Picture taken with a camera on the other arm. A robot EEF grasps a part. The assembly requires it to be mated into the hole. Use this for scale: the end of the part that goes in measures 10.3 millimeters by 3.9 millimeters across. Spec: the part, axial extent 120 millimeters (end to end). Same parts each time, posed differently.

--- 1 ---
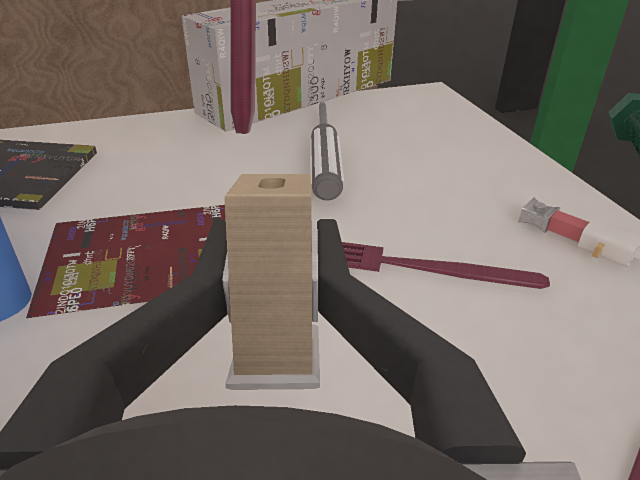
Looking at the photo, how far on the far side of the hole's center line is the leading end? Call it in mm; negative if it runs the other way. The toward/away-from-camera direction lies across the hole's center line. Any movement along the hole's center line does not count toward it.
2.8
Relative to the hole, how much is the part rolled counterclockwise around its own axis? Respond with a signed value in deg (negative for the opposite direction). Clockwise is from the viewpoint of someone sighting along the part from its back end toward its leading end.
0
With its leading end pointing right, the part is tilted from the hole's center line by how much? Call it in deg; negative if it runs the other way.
-3
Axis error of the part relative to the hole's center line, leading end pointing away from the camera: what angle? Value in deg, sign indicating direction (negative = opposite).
-1
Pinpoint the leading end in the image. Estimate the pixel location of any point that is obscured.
(243, 132)
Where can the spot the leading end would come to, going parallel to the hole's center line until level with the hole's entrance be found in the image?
(245, 180)
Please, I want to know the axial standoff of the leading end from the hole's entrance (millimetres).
9.6 mm

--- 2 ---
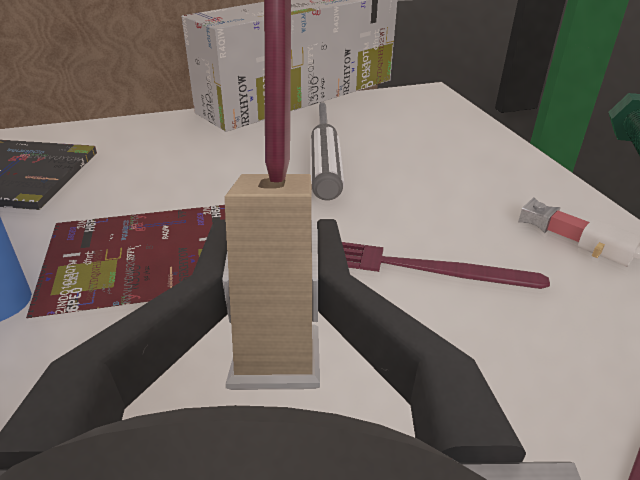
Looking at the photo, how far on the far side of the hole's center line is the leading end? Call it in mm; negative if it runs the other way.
1.5
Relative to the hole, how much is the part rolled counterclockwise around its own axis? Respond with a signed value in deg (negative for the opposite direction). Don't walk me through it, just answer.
-6
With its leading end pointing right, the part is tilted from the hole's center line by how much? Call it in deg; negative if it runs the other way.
-1
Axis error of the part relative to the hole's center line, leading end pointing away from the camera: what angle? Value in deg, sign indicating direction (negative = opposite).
-2
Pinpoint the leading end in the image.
(277, 180)
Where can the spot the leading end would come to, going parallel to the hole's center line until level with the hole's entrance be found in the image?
(277, 181)
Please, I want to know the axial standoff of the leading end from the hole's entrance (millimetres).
0.3 mm

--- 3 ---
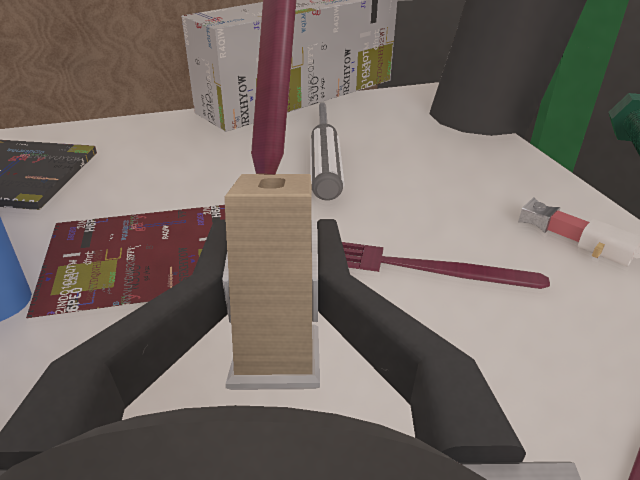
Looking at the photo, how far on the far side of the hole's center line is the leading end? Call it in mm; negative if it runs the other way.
0.6
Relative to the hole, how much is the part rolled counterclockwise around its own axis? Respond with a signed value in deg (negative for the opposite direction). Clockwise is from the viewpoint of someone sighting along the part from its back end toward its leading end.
27
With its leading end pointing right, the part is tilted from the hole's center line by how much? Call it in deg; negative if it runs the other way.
-6
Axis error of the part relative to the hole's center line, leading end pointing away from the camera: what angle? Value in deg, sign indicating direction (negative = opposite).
-12
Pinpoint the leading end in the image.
(265, 174)
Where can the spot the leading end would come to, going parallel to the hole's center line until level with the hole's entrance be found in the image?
(265, 182)
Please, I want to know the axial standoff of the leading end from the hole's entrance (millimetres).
1.6 mm

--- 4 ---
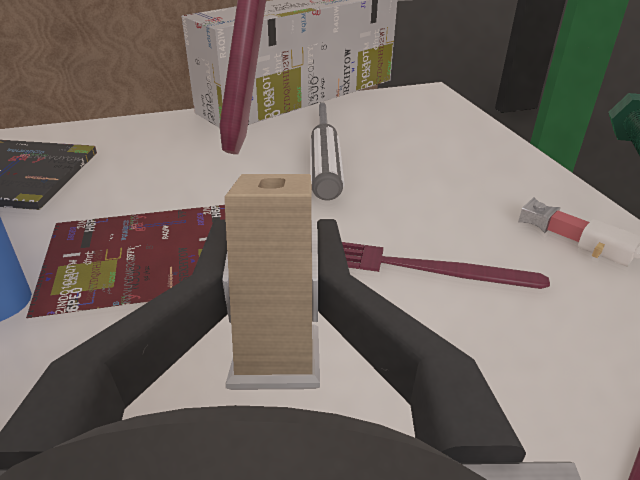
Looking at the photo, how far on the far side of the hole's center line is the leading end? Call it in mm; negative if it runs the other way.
-2.3
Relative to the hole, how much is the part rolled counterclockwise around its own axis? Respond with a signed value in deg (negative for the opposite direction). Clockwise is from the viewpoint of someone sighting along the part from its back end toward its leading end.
-3
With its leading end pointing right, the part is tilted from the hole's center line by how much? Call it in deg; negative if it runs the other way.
-11
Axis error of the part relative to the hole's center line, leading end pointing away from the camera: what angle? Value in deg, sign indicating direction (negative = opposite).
-13
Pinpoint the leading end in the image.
(230, 152)
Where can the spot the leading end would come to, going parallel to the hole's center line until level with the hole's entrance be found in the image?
(231, 186)
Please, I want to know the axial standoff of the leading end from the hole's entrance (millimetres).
6.4 mm

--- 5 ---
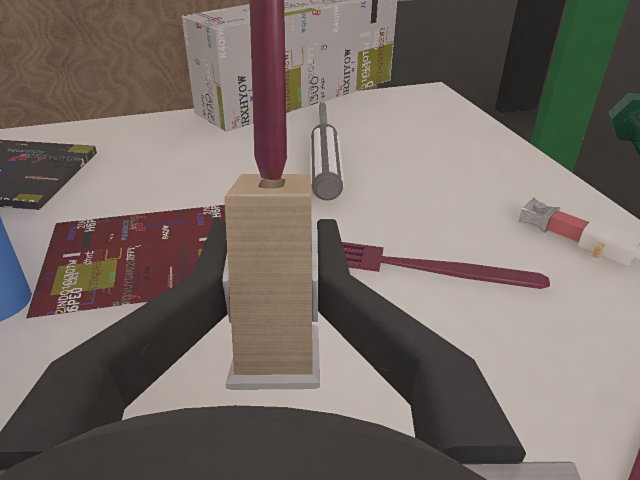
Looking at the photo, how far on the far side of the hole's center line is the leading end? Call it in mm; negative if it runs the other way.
-1.4
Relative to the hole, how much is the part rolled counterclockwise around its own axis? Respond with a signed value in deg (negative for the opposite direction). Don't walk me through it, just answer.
26
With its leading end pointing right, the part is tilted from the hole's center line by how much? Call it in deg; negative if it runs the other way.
0
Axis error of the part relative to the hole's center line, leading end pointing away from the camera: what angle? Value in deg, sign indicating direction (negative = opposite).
-5
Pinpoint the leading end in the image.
(270, 178)
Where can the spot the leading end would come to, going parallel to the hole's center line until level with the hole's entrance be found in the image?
(271, 184)
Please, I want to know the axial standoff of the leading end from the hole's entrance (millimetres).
1.1 mm

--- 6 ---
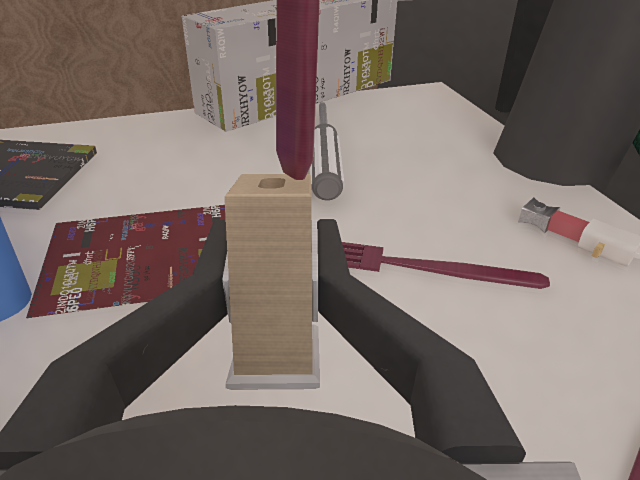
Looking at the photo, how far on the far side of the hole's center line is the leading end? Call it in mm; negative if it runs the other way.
-2.3
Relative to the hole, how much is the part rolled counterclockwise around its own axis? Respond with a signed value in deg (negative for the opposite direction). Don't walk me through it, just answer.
32
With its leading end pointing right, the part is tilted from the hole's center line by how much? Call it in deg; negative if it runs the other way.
-2
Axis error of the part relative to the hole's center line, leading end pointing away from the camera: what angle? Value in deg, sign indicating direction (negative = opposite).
10
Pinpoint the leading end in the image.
(293, 174)
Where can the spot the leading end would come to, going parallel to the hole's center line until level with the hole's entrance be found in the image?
(293, 184)
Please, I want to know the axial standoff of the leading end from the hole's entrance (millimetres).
1.9 mm

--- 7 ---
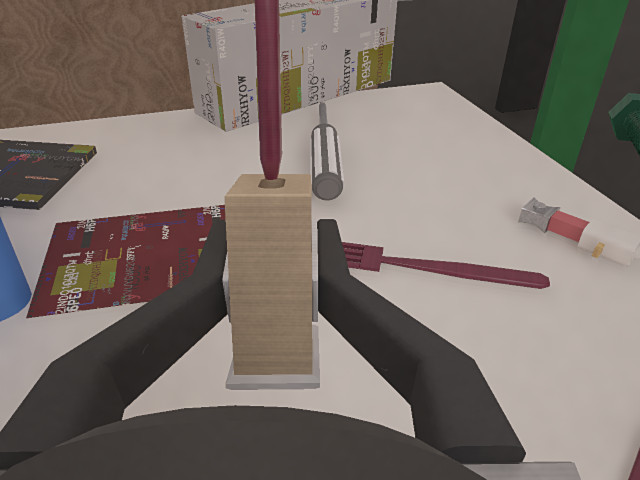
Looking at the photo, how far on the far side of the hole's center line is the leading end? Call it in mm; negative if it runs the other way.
0.0
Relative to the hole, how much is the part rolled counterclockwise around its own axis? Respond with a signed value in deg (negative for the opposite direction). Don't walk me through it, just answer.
0
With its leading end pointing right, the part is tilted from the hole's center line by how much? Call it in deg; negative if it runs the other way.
0
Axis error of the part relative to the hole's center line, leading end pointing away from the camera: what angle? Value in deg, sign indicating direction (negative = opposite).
0
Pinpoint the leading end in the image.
(271, 177)
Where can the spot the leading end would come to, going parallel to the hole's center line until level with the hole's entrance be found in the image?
(272, 182)
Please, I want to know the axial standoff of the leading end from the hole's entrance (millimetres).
1.2 mm

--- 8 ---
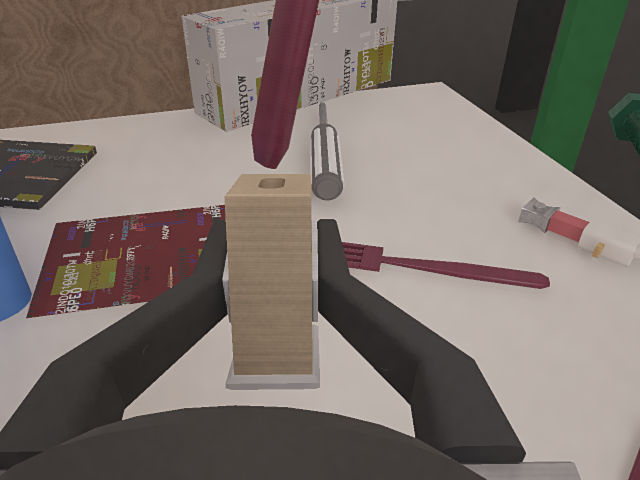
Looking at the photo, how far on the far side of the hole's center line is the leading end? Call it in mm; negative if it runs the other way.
-12.6
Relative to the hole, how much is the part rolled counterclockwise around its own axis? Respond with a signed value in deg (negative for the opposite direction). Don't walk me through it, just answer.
28
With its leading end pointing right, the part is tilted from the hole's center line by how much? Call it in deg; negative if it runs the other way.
-13
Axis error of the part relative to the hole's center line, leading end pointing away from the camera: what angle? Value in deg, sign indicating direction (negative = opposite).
2
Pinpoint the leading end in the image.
(265, 164)
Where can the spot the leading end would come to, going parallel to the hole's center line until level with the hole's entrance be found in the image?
(266, 196)
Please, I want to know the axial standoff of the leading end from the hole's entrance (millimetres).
5.6 mm
